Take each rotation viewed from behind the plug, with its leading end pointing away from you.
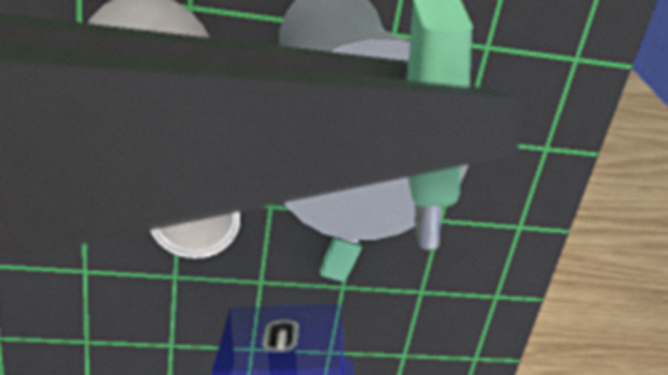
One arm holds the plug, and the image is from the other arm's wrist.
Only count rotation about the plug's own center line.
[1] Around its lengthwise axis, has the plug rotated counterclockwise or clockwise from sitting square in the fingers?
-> Clockwise
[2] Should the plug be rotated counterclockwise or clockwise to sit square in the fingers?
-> Counterclockwise
